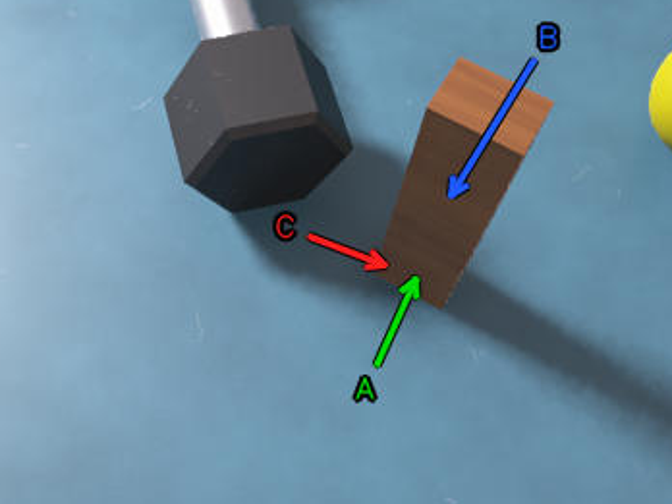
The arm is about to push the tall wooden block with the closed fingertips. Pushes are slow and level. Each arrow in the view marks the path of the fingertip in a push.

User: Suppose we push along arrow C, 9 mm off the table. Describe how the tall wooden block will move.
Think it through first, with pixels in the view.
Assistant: The push goes from [310, 236] to [384, 265].
In the view, it goes mostly right.
The center of mass is at [449, 201]. Projected to the push's height, it's at [424, 260].
The push's line passes below the center of mass.
Pushing right, below the center of mass, turns it counterclockwise.
Answer: It slides, and turns counterclockwise by about 20° (seen from above).
